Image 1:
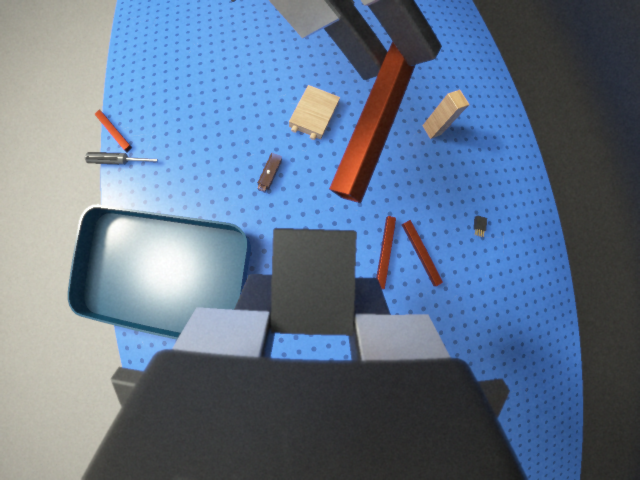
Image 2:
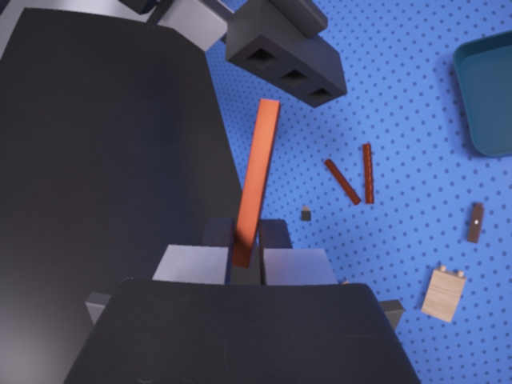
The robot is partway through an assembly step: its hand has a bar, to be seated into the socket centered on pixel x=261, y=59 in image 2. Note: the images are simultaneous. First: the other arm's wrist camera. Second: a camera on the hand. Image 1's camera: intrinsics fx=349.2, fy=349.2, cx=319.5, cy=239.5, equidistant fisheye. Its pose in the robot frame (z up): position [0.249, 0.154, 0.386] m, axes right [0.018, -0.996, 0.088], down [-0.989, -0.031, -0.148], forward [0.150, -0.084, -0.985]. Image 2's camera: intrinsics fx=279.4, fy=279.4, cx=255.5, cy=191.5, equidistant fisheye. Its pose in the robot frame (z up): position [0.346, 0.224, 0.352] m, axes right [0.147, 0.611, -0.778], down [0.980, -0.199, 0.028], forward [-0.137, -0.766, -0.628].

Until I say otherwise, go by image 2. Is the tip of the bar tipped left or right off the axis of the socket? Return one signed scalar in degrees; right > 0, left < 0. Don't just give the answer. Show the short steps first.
Tip at x=271, y=102
50 mm back along its center line: x=252, y=201
If it were straight, that would be at x=274, y=201
The difference has a component of 22.3 px left
At about 2.15 px/mm, that's 22.3 / 2.15 = 10.4 mm
Its tail end leans asin(10.4 / 50) = 12° that way, so its tip points right
Answer: 12
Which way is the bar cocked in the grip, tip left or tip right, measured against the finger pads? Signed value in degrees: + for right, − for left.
9
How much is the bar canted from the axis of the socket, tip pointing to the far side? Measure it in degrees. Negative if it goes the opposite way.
-18
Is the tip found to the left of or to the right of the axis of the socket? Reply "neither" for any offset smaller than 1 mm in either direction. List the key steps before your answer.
Tip at x=271, y=102, socket at x=261, y=59
Gap along the axis ≈ 13.0 mm
Pushed straight in, it lands at x=270, y=82
Its miss has a component of 7.8 px right
Scale that way ≈ 2.03 px/mm
Offset = 7.8 / 2.03 = 3.8 mm
Answer: Right
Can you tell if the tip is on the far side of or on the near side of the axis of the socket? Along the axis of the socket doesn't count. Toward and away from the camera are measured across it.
Far side
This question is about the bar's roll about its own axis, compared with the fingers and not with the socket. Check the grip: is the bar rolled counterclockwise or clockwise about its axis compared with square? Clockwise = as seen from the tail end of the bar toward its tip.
Counterclockwise
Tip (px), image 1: x=345, y=196
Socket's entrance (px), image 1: x=315, y=229
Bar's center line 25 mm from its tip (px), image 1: x=368, y=139
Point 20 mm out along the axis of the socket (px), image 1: x=317, y=169
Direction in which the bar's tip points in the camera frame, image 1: [-0.38, 0.92, -0.04]
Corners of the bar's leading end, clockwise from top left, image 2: x=259, y=98, x=279, y=101, x=281, y=106, x=263, y=104
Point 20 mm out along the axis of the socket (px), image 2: x=262, y=93
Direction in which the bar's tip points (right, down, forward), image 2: [0.18, -0.98, -0.07]
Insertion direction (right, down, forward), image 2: [-0.01, -0.97, 0.24]
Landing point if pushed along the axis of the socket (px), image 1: x=344, y=230
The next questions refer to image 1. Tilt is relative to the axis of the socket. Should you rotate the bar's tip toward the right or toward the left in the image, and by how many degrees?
Toward the right, 21°
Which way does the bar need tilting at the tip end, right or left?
Right
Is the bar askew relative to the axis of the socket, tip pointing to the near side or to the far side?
Near side
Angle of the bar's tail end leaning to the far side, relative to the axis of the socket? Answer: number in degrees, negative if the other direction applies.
5
